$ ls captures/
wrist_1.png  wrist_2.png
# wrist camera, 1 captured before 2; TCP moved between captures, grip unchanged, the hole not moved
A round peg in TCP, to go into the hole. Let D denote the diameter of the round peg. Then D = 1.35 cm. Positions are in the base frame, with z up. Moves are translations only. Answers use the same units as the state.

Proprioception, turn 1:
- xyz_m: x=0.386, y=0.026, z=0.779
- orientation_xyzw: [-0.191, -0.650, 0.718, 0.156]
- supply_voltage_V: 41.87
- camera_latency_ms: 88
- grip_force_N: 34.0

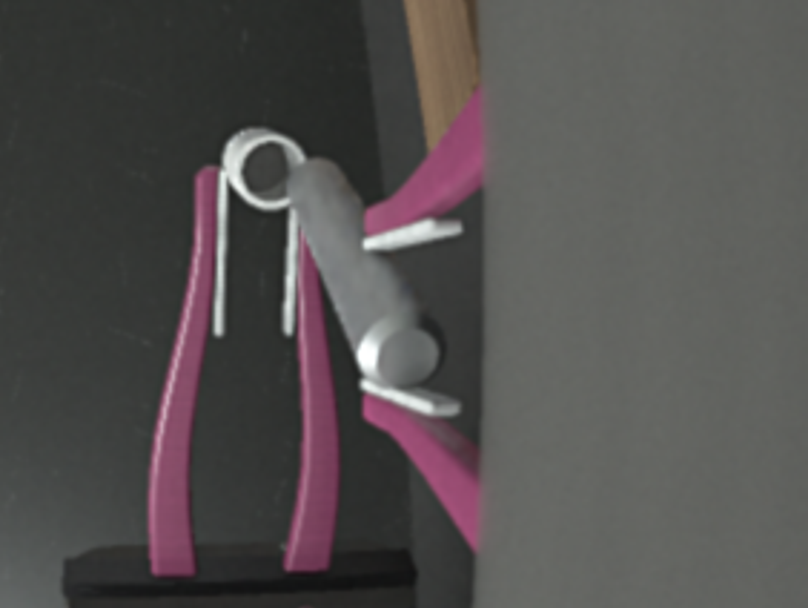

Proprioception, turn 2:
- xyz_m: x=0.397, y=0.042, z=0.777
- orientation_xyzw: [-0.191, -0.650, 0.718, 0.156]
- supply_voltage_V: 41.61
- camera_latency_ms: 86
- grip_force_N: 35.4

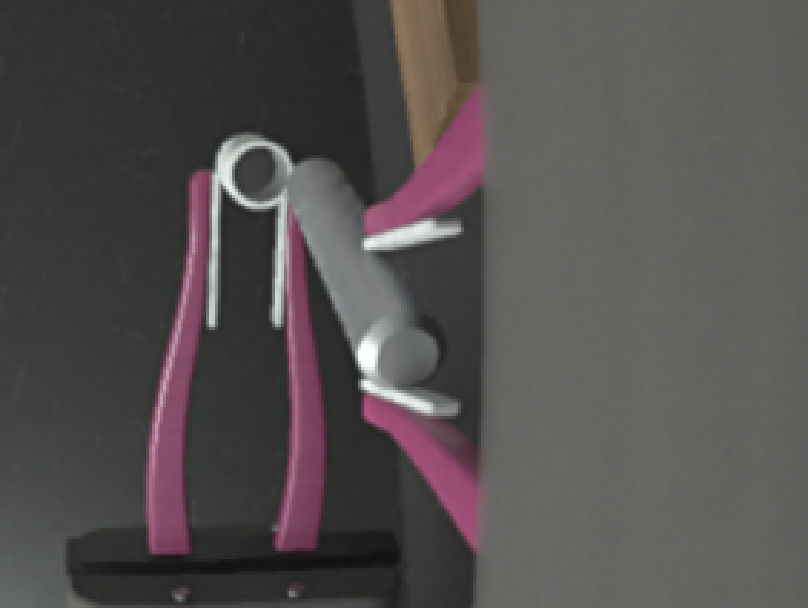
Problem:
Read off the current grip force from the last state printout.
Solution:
35.4 N
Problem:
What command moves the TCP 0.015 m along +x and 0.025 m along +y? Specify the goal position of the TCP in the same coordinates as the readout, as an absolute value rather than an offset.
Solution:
x=0.412, y=0.067, z=0.777
